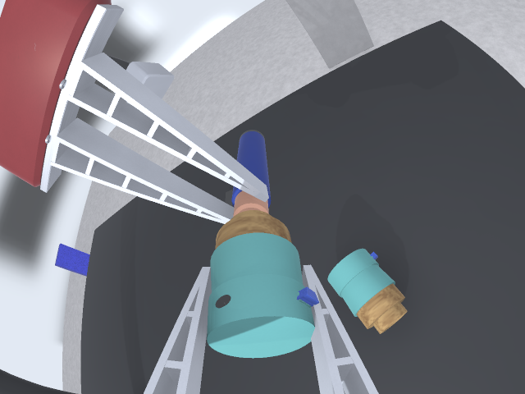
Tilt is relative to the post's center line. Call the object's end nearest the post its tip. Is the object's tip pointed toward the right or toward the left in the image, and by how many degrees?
Toward the left, 3°
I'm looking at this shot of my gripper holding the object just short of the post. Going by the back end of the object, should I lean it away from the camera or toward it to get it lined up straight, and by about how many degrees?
Toward the camera, 3°
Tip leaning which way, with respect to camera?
Toward the camera.
